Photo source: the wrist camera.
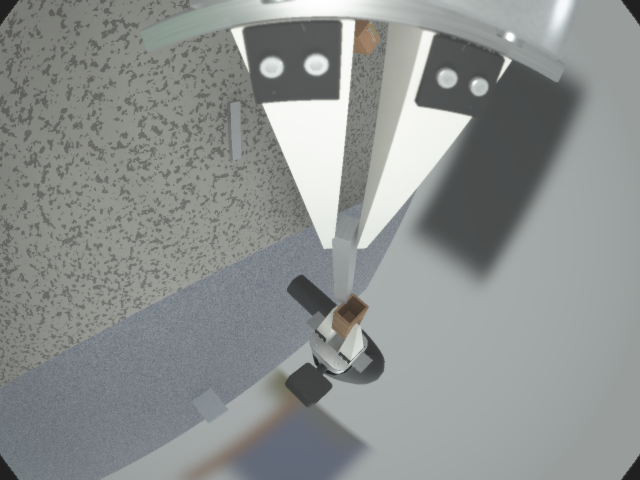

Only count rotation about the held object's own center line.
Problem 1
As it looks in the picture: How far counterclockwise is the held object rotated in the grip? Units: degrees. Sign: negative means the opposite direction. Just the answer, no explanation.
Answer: -24
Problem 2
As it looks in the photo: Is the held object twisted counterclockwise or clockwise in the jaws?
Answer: Clockwise
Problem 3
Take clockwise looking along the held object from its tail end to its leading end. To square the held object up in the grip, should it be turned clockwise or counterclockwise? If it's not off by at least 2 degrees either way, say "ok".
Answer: Counterclockwise
